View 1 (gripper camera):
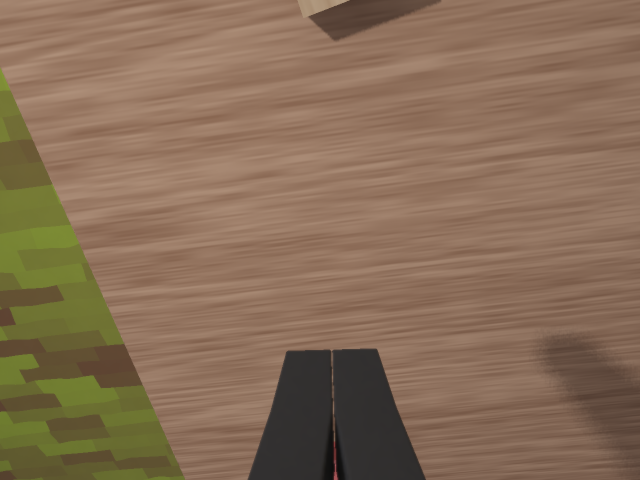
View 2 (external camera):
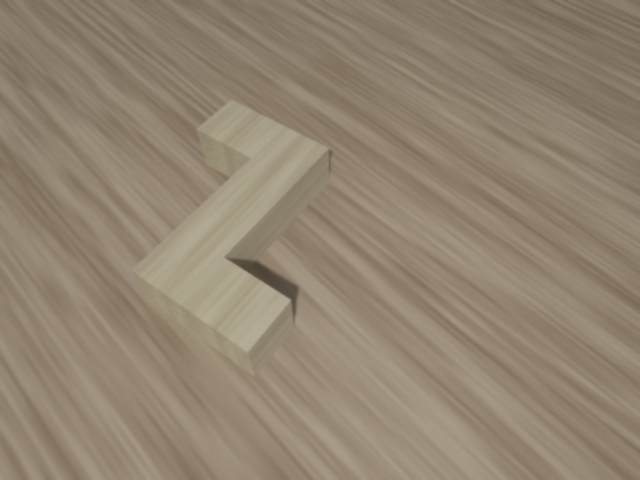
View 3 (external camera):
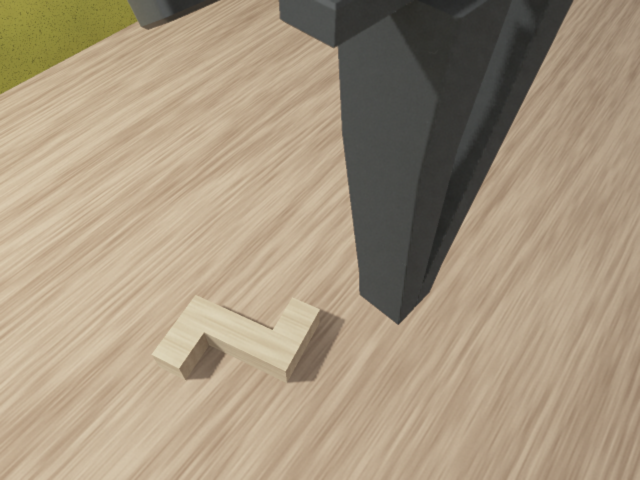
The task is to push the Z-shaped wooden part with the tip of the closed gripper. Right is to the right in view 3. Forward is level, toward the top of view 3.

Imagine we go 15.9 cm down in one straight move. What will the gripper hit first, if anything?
Nothing
